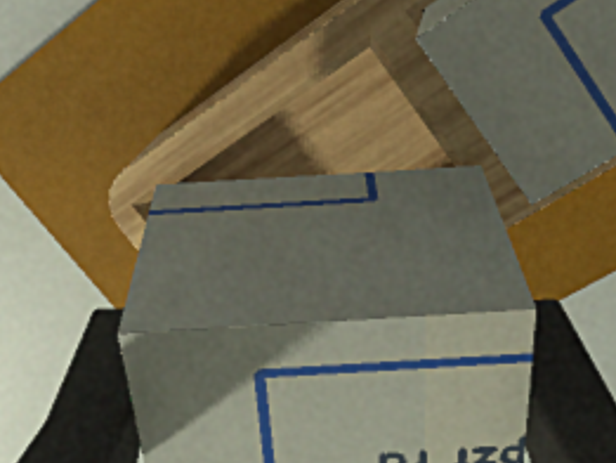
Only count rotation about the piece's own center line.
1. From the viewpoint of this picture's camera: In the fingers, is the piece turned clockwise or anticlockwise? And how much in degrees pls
anticlockwise, 3°
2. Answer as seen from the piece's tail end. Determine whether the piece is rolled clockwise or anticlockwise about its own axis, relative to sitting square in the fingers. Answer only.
anticlockwise
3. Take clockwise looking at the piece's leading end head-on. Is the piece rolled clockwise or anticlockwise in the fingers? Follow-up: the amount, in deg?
clockwise, 3°
